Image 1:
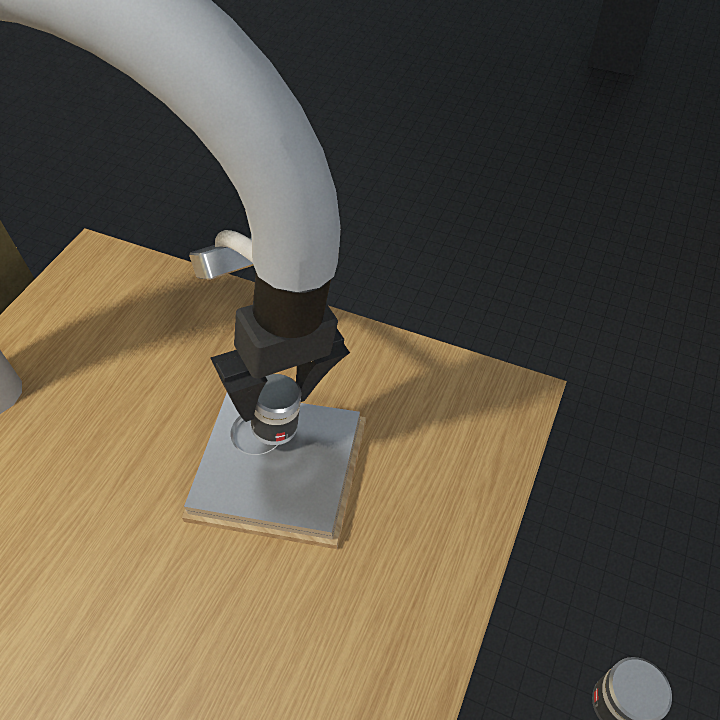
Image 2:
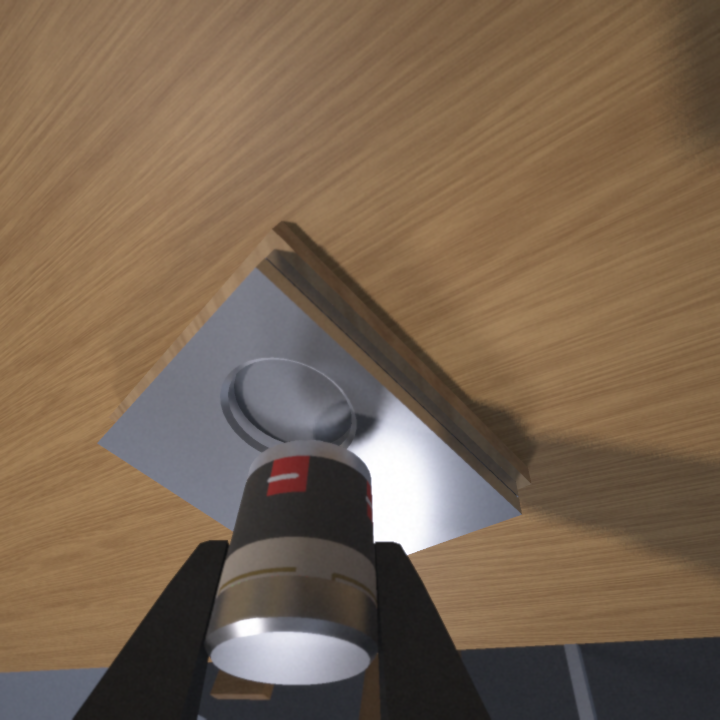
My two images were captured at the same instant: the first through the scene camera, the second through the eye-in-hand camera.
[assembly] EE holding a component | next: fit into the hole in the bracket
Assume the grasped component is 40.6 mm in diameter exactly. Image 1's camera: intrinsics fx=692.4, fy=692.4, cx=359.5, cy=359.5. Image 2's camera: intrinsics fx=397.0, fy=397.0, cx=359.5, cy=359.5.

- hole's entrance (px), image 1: [257, 431]
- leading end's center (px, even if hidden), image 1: [273, 426]
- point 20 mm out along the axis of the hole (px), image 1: [254, 419]
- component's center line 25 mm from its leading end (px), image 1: [275, 410]
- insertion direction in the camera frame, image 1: [0.03, 0.60, 0.80]
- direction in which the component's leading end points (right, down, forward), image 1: [-0.14, 0.64, 0.75]
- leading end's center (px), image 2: [311, 476]
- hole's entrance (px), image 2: [287, 415]
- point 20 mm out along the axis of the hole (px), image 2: [266, 460]
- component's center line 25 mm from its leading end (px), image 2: [303, 550]
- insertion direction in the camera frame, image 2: [0.17, -0.56, 0.81]
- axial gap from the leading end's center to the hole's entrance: 13.7 mm
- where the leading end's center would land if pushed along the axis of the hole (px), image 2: [321, 446]
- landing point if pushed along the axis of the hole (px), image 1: [276, 434]

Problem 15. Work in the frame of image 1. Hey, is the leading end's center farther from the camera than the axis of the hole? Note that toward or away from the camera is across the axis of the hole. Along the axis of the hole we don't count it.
no

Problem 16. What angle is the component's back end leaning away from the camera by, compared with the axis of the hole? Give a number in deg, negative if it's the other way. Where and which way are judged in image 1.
0

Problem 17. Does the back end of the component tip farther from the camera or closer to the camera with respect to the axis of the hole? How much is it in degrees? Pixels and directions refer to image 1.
0°

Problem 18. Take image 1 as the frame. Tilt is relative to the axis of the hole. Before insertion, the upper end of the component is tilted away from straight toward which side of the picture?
Right

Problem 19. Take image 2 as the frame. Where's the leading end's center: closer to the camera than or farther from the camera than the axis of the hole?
farther
